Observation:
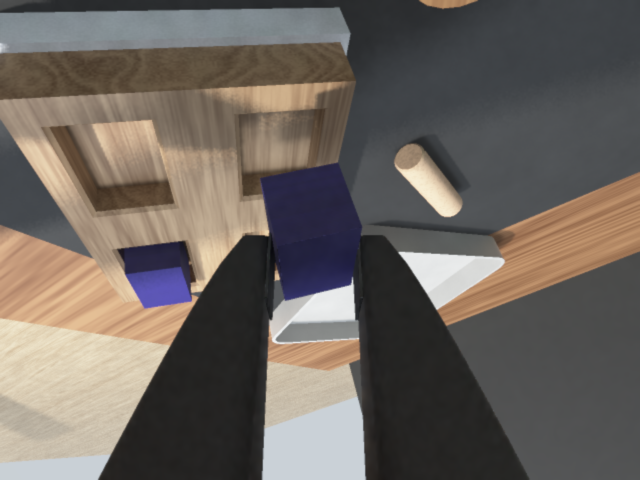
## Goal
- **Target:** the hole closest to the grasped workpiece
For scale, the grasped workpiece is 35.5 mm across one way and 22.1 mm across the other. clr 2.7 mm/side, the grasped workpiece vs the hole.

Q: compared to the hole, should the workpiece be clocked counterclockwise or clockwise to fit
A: clockwise
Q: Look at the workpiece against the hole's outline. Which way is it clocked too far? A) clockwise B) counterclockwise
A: B
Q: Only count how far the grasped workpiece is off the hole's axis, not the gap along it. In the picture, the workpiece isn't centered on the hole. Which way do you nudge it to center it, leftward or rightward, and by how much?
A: Leftward, 3 mm
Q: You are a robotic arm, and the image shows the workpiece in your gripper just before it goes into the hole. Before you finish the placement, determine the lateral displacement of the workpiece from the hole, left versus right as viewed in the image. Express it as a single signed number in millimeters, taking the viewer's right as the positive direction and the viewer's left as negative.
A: +3 mm
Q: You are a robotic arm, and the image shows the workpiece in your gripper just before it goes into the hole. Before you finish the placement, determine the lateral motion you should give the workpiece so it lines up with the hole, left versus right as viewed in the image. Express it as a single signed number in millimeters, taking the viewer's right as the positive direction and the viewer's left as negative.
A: -3 mm
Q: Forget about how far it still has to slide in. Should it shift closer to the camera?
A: No
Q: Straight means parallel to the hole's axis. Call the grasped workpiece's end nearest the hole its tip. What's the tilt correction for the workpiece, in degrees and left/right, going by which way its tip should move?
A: 2° right
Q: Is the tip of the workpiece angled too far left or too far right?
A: Too far left
